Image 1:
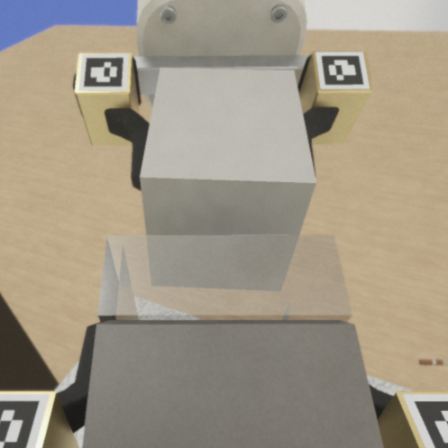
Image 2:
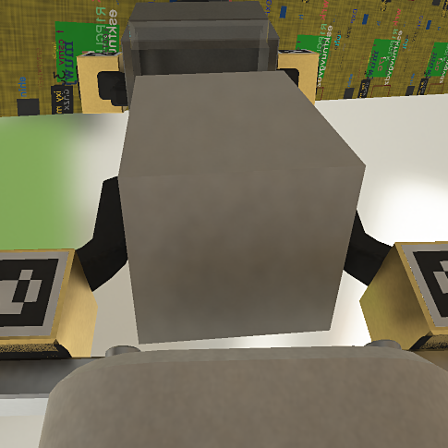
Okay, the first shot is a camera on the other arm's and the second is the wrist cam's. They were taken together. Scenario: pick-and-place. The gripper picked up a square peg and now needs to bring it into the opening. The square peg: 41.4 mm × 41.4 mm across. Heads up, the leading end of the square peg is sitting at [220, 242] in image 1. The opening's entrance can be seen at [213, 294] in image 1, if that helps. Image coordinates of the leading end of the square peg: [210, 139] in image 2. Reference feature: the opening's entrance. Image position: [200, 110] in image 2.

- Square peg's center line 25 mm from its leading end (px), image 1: [221, 184]
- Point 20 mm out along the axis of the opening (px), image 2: [202, 142]
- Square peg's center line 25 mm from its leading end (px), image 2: [220, 183]
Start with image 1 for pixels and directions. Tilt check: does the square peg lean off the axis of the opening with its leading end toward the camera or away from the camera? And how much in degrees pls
5° toward
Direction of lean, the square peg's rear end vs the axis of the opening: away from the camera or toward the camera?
Away
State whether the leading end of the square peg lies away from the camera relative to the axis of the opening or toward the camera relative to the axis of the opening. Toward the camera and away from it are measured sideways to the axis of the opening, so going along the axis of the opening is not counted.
Toward
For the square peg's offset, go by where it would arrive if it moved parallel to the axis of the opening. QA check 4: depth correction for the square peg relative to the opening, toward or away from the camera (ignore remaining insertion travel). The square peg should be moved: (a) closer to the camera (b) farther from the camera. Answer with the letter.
b
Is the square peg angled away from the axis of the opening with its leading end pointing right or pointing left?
Left
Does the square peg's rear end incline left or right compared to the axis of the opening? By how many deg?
3° right
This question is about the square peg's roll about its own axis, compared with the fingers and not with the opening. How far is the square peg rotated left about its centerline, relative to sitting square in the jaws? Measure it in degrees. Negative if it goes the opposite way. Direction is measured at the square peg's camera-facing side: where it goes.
0
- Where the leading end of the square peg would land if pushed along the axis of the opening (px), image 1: [223, 290]
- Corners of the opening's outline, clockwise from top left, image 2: [131, 49], [269, 47], [258, 161], [142, 163]
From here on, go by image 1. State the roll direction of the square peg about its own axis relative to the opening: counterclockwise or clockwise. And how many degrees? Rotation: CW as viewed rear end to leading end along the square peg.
0°
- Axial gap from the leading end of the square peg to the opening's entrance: 15.7 mm
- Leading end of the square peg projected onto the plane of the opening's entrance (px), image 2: [208, 115]
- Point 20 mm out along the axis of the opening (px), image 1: [210, 234]
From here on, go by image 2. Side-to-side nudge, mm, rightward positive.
-2.4 mm
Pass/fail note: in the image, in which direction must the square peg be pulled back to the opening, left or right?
Left
